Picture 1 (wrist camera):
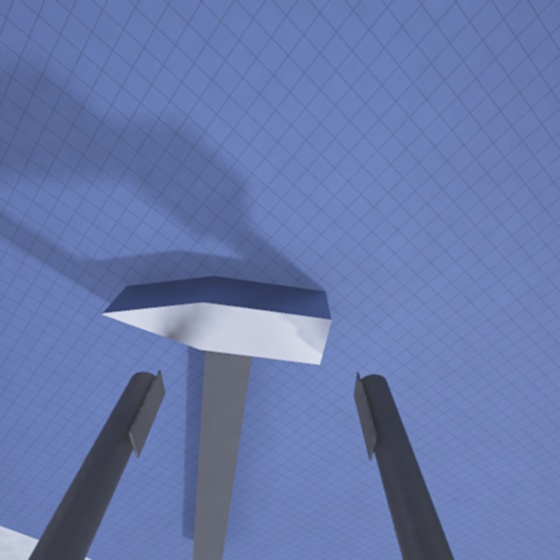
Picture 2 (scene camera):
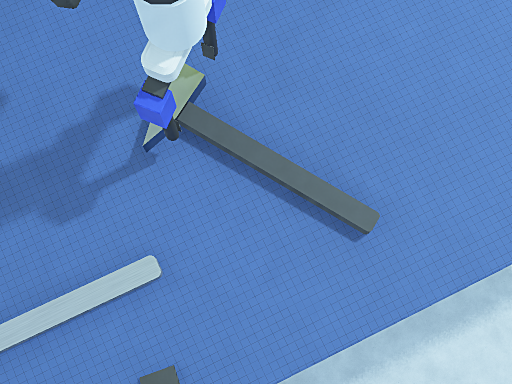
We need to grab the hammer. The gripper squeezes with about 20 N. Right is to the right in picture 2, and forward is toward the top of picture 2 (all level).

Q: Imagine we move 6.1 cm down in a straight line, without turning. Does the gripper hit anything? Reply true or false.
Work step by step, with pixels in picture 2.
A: Path of the gripper's tip: (192, 93) to (197, 112)
Height above the table: 3.9 cm to -2.2 cm
After 4.0 cm, a finger hits the table at (205, 70).
Answer: true
